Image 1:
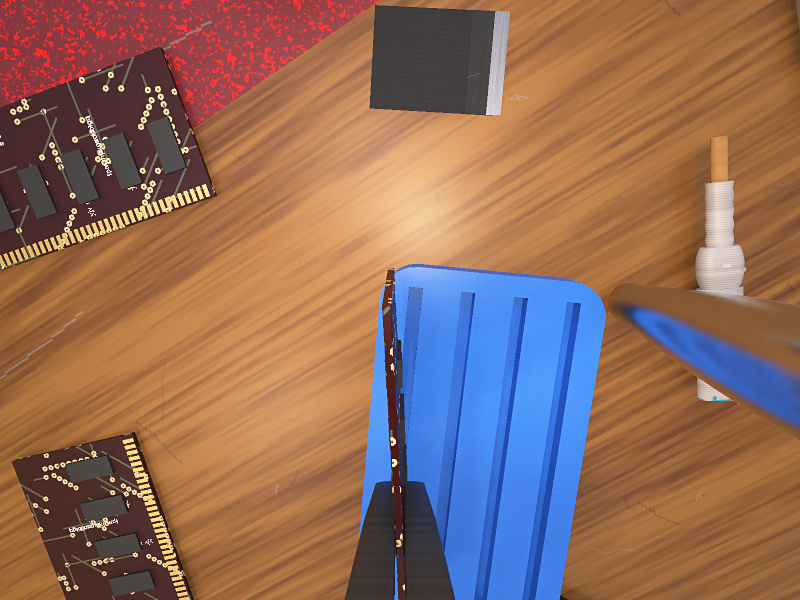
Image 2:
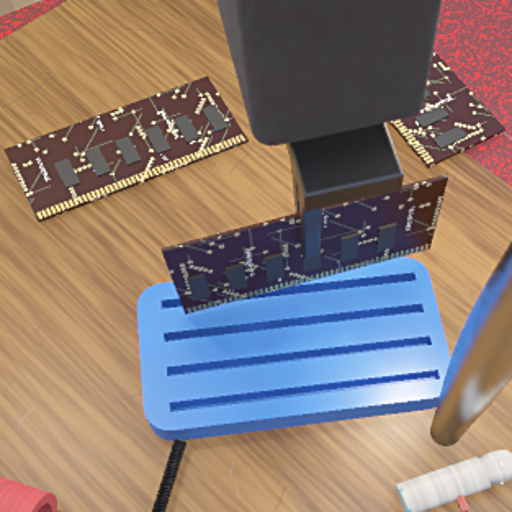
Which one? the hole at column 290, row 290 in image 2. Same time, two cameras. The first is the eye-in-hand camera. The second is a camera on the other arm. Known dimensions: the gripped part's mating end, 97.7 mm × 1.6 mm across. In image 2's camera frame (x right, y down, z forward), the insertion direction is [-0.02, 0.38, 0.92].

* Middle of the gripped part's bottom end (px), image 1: [400, 440]
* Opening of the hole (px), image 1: [399, 455]
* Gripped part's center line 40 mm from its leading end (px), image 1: [400, 540]
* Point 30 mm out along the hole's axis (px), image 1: [393, 516]
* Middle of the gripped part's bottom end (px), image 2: [308, 279]
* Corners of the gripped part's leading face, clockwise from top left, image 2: [190, 309], [422, 247], [423, 251], [191, 313]
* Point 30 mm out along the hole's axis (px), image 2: [290, 242]
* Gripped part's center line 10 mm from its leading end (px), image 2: [308, 266]
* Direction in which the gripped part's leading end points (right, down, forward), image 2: [0.02, 0.33, 0.94]
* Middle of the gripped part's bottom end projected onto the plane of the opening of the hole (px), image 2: [308, 287]
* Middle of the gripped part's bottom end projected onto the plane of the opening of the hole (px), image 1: [400, 432]

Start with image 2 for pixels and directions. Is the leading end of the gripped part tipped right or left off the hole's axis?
Right

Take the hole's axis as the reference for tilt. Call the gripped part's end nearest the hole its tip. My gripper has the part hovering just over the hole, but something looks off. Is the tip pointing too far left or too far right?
Too far right.

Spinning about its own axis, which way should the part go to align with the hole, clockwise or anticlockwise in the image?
It should go clockwise.

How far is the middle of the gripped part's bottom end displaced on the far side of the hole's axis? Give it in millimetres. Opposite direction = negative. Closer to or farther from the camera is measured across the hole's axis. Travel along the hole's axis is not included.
+1

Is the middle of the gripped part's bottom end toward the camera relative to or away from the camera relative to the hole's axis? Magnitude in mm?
Away, 1 mm

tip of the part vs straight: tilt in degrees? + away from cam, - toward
+3.5°

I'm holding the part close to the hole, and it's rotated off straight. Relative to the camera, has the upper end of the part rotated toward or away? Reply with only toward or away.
toward

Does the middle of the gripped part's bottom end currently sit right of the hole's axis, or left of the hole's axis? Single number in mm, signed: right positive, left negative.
+7

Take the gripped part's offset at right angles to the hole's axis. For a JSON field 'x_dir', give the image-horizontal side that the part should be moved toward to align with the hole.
left

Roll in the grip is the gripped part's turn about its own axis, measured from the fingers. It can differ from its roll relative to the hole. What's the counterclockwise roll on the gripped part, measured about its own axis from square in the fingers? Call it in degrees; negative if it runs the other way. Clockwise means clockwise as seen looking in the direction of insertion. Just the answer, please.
+2.7
